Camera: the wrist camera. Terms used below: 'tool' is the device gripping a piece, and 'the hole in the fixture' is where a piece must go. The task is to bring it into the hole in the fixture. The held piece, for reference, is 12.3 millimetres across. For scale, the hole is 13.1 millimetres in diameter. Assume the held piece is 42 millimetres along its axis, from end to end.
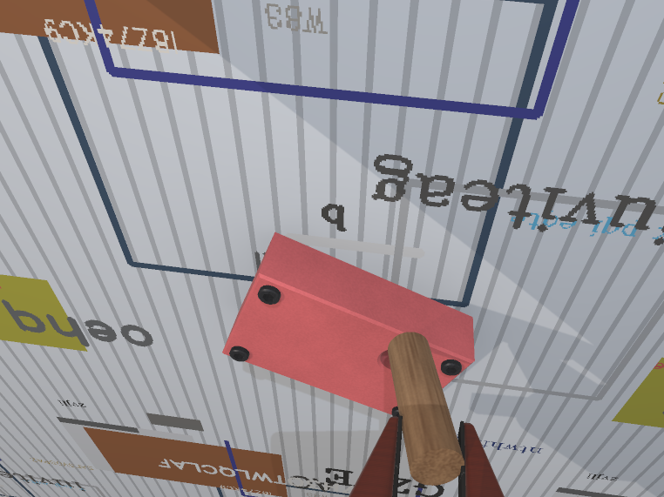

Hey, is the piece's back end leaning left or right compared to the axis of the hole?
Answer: Right

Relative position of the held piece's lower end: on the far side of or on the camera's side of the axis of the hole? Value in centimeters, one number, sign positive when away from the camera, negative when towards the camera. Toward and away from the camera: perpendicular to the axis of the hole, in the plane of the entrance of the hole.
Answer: -1.91

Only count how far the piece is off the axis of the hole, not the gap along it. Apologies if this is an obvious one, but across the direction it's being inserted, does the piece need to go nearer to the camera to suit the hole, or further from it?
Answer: further

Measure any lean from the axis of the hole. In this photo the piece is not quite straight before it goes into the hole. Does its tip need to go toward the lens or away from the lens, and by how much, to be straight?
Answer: Toward the lens, 14.2°

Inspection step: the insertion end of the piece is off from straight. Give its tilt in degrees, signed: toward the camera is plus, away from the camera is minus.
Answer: -14.2°

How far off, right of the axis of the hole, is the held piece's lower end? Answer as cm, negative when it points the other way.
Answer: 0.24

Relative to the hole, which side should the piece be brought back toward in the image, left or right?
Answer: Left
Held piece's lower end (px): (408, 348)
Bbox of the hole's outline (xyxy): [380, 350, 418, 373]
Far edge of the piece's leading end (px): (407, 364)
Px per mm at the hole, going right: 3.0
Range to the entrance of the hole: 16.9 cm
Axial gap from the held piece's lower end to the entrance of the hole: 0.87 cm
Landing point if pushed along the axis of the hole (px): (409, 326)
